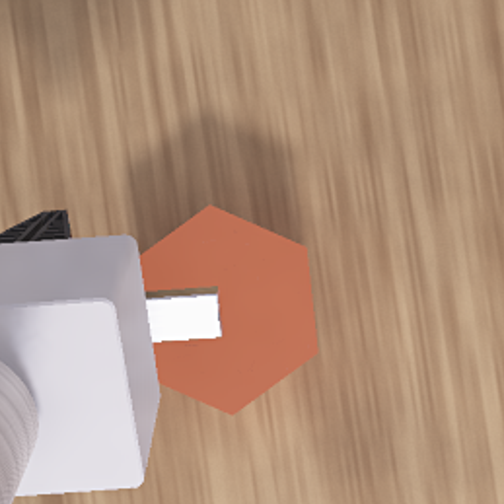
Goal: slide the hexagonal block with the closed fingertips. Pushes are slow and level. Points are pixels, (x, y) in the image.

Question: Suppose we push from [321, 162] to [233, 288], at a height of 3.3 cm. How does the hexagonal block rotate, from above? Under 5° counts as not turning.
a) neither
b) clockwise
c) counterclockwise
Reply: a
